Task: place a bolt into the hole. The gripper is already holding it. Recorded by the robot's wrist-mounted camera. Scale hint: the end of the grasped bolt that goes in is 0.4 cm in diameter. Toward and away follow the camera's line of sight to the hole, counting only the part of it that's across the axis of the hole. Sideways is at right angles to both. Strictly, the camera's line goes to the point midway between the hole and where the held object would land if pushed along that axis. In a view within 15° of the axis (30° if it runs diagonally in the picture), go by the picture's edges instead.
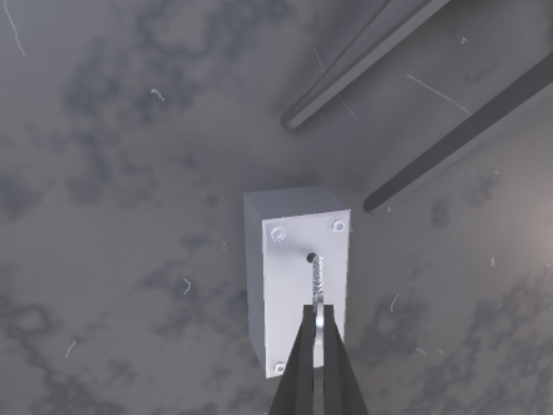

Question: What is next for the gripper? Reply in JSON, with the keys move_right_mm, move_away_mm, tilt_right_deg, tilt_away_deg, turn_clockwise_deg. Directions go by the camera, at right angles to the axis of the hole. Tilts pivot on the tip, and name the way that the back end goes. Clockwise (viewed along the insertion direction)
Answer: {"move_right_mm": -1.7, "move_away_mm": -0.4, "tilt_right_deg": 25, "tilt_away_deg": -2, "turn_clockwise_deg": 0}

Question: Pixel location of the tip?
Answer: (318, 258)

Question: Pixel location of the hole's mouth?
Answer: (311, 258)

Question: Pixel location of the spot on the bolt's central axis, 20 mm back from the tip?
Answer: (318, 296)

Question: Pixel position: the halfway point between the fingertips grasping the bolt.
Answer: (318, 313)

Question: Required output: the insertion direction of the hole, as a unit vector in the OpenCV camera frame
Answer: [-0.35, -0.40, 0.85]

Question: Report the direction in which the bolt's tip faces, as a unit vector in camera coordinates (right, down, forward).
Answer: [0.00, -0.65, 0.76]

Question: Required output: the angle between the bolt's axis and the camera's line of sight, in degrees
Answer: 42.7

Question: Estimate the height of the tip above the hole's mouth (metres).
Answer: 0.0026

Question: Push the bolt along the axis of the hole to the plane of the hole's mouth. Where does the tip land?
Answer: (315, 256)

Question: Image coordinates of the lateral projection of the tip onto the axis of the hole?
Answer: (314, 260)
